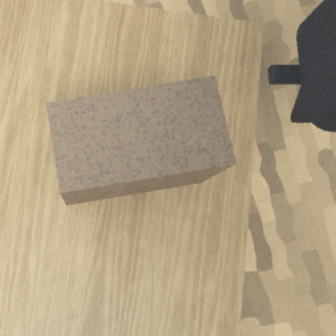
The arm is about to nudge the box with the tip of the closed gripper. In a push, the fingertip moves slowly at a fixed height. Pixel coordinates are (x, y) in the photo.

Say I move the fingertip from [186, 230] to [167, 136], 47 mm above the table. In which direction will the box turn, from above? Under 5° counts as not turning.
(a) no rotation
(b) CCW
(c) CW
b
